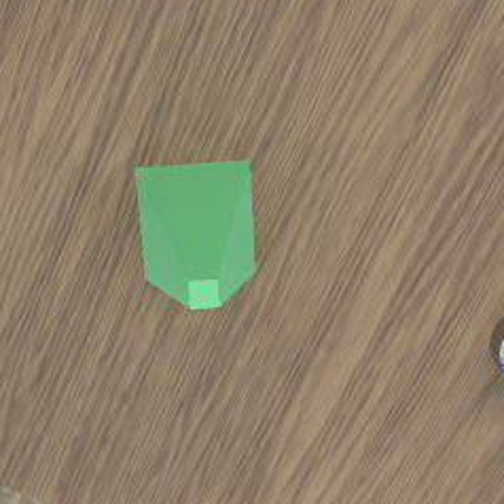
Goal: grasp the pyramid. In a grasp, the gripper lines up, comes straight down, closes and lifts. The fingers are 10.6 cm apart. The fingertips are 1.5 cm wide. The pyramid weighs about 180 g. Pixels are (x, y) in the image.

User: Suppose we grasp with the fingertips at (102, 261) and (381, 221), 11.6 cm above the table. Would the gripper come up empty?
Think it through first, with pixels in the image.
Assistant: Way in: clear.
The fingers overlap it by 2.5 cm from their tips.
Width at the pads: 1.9 cm
Once gripped, the pads press on it about 10° from head-on.
Weight: about 180 g
Center of mass: (198, 237), 0.7 cm horizontally from the middle of where it's gripped
The pads can hold that.
Answer: No.
